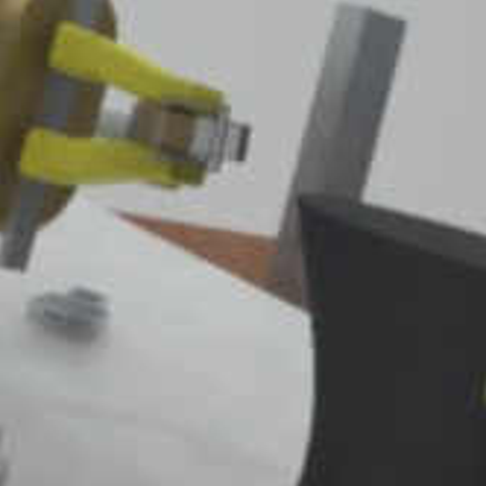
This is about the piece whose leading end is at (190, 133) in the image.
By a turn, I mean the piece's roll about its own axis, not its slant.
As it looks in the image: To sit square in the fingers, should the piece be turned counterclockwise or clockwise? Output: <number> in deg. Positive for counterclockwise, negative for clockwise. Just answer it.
-4

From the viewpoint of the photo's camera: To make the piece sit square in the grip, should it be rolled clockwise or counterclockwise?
Clockwise
